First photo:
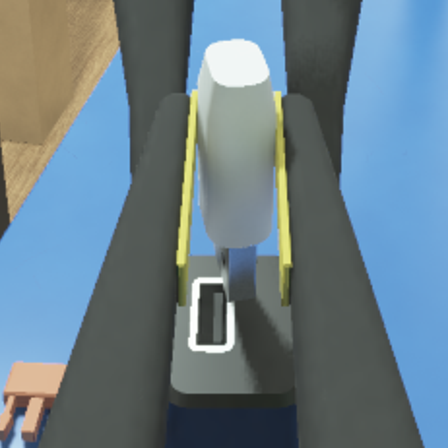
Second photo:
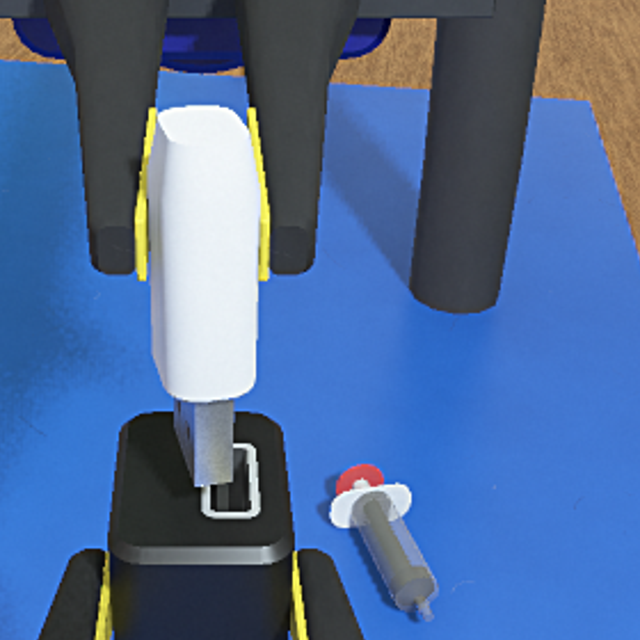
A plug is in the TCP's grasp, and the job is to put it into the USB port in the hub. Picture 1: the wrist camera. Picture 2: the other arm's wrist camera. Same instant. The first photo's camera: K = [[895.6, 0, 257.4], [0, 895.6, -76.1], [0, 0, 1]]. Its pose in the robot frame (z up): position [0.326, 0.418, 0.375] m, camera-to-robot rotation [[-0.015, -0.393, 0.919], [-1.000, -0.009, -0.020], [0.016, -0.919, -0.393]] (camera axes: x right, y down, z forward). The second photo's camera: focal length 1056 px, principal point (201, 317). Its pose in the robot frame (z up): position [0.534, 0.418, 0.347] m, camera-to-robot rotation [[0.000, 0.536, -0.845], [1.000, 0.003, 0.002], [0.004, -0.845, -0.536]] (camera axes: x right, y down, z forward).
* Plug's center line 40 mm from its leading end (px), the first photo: (236, 65)
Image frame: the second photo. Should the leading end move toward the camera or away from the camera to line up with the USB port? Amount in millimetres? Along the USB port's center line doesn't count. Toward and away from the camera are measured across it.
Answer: Away, 3.0 mm
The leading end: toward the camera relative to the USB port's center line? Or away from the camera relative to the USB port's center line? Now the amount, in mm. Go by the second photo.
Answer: Toward, 3.0 mm
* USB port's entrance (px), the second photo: (229, 478)
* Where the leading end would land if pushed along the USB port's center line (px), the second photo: (202, 494)
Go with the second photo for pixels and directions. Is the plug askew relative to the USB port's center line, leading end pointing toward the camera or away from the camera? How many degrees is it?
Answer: 0 degrees
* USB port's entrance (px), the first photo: (212, 313)
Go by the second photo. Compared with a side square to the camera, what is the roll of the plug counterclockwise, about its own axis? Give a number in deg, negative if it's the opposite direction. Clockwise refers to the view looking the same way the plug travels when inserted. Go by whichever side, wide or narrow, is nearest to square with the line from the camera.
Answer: 13
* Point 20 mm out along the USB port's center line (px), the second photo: (232, 339)
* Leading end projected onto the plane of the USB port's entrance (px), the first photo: (233, 298)
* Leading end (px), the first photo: (233, 271)
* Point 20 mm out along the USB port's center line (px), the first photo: (212, 219)
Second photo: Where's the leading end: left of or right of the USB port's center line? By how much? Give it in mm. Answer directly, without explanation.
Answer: Left, 3.3 mm
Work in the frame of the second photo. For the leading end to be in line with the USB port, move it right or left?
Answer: Right
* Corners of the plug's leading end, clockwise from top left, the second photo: (173, 427), (209, 423), (233, 483), (194, 488)
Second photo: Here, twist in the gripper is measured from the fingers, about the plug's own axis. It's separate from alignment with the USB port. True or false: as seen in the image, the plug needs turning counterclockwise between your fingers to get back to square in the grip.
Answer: False
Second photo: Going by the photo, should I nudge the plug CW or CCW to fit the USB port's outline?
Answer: Nudge it 12° CW.
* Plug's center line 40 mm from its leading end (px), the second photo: (202, 130)
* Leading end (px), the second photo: (202, 454)
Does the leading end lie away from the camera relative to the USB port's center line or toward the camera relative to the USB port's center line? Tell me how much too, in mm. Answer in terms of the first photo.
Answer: Away, 2.9 mm
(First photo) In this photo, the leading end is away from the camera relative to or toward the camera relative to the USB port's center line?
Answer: Away
